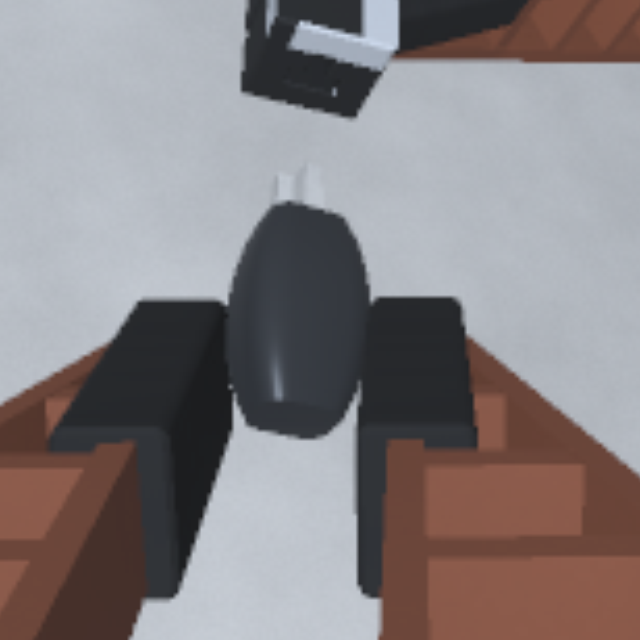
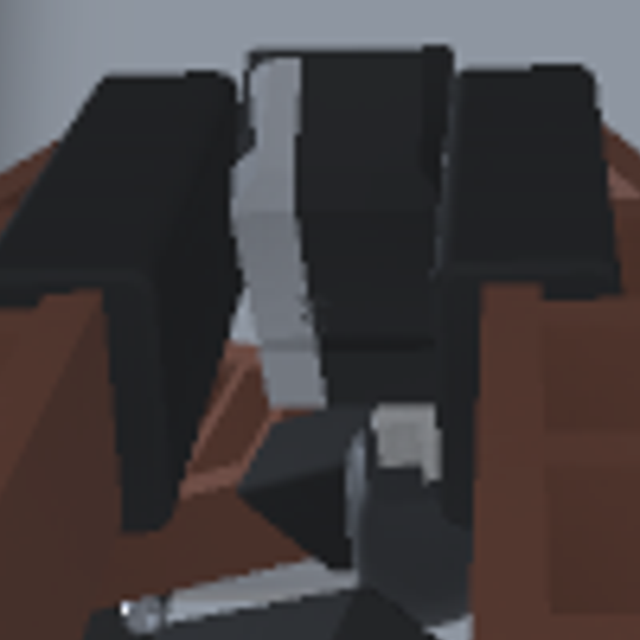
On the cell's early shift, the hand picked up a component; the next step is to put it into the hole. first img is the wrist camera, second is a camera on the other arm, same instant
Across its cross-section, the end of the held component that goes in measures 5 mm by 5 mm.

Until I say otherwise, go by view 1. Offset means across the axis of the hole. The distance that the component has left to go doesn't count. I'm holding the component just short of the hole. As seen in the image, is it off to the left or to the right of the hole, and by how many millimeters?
To the left, 1.0 mm
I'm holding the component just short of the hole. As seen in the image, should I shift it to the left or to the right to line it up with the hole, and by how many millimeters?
To the right, 1.0 mm
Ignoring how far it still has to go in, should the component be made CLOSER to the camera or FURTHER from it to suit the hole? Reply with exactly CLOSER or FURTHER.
CLOSER
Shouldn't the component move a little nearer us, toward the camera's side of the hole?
Yes
